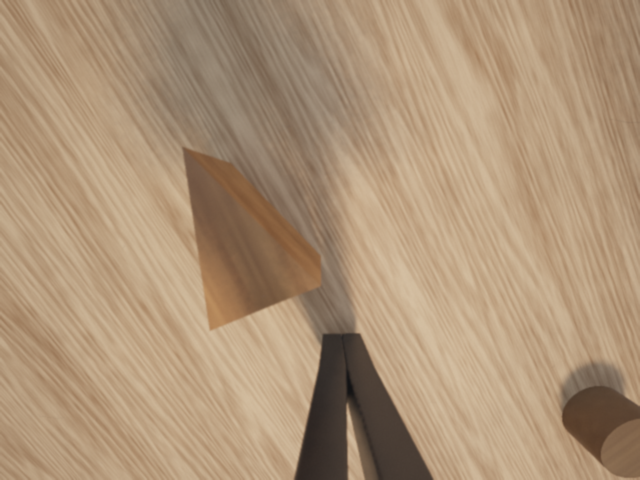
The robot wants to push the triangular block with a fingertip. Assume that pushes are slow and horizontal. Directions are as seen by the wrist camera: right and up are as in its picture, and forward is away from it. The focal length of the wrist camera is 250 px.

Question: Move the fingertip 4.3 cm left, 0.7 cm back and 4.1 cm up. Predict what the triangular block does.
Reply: It slides, and turns clockwise by about 25° (seen from above).

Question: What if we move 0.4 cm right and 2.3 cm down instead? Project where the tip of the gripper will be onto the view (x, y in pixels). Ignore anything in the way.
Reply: [350, 393]

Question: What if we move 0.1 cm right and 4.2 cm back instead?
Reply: [354, 401]
